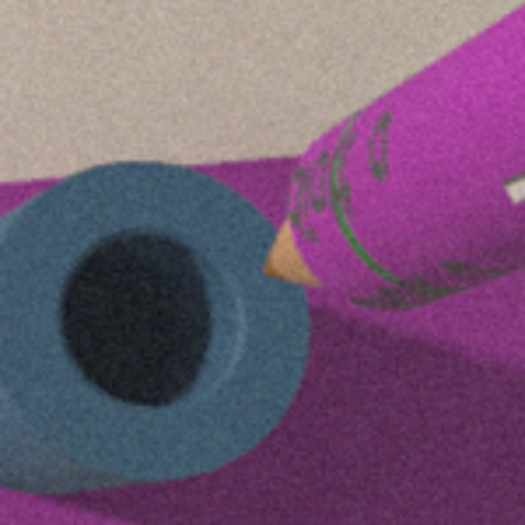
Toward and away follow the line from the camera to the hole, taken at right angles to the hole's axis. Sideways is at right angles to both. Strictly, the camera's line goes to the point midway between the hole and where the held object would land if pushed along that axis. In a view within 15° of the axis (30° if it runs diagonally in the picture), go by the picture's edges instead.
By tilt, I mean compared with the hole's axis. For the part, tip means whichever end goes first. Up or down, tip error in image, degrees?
Down 1.8°
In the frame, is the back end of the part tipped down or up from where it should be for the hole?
up
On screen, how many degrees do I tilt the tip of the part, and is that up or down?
1.8°, up
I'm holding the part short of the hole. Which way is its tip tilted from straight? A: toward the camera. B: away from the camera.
B
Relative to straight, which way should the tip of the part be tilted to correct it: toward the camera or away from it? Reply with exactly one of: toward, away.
toward
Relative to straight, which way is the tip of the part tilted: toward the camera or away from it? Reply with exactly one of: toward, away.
away
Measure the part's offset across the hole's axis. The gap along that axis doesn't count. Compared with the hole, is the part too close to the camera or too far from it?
Too far
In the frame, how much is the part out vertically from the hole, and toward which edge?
0.8 mm, toward the top edge
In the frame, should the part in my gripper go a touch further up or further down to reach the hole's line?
down
